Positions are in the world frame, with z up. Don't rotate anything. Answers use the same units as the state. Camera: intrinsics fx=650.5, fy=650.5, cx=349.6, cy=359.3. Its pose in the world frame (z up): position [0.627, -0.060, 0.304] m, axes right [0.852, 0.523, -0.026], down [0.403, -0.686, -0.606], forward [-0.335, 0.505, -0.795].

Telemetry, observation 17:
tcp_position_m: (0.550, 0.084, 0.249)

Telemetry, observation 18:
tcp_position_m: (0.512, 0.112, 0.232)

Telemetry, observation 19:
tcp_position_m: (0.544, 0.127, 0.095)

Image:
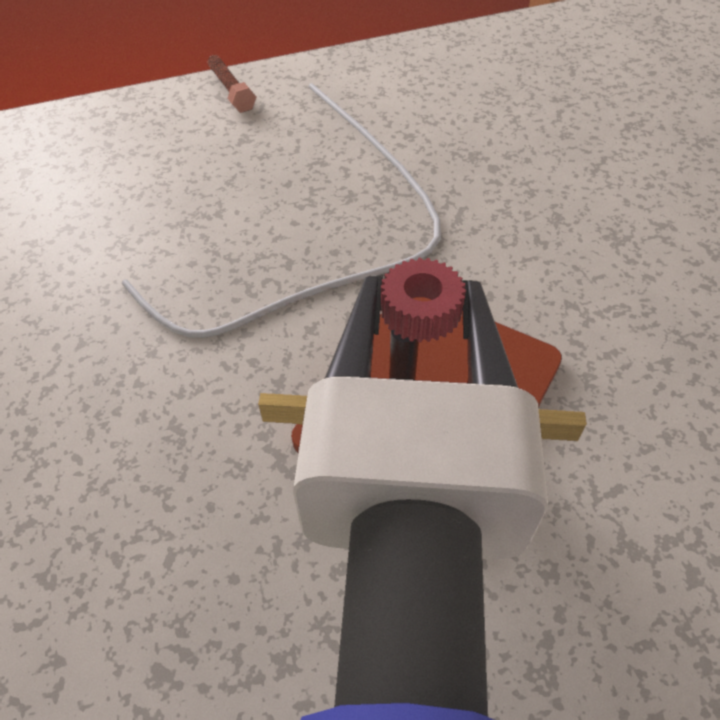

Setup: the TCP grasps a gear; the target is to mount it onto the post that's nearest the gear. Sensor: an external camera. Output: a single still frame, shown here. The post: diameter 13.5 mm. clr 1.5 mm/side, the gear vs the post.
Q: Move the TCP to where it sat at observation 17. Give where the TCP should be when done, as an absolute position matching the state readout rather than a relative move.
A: (0.550, 0.084, 0.249)
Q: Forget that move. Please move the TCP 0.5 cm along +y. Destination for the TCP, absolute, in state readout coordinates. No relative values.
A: (0.544, 0.132, 0.095)
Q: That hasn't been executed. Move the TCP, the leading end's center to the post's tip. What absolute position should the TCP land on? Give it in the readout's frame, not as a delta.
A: (0.538, 0.124, 0.081)
